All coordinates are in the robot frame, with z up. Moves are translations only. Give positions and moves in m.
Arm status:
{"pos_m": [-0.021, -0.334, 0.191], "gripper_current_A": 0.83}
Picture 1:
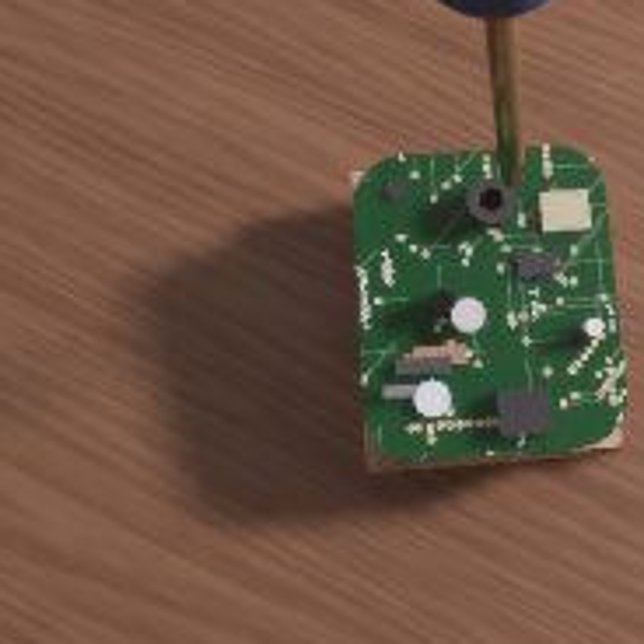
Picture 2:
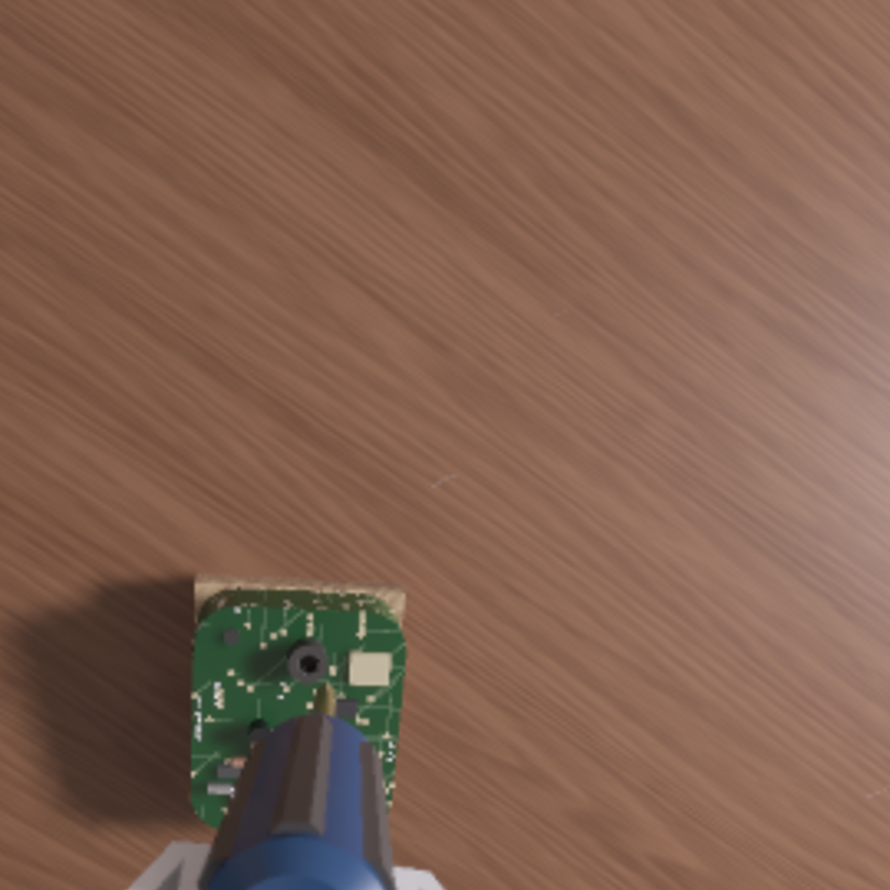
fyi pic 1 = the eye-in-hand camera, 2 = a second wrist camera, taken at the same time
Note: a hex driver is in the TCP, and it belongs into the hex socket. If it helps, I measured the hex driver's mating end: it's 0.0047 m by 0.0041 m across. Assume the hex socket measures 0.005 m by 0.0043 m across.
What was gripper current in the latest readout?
0.83 A
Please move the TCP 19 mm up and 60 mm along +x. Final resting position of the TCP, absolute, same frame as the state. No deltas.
[0.039, -0.334, 0.210]
